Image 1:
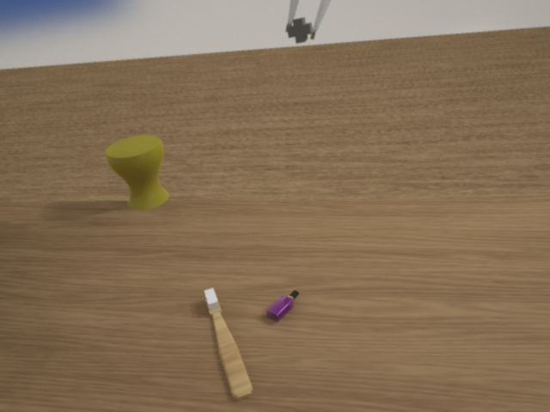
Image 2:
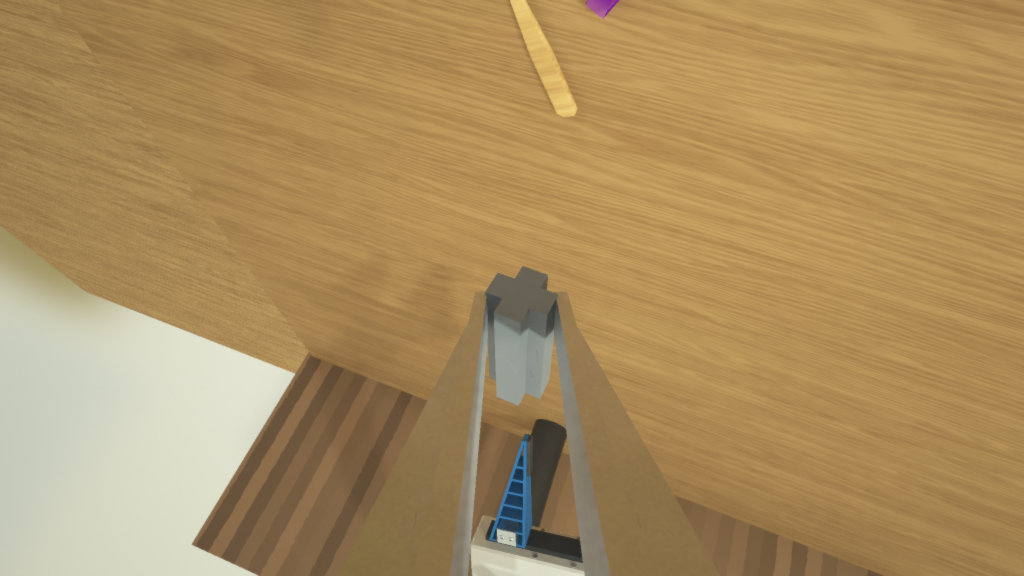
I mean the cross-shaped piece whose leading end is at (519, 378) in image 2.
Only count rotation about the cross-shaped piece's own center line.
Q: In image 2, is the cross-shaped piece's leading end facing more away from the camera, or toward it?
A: Away
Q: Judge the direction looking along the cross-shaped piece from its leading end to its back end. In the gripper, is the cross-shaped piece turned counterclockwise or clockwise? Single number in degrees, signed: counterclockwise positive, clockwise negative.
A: 25
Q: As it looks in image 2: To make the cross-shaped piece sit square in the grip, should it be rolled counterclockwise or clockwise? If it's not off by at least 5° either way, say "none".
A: Counterclockwise
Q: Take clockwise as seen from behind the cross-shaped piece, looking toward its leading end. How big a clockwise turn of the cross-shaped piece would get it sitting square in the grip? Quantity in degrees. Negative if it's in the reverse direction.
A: -25
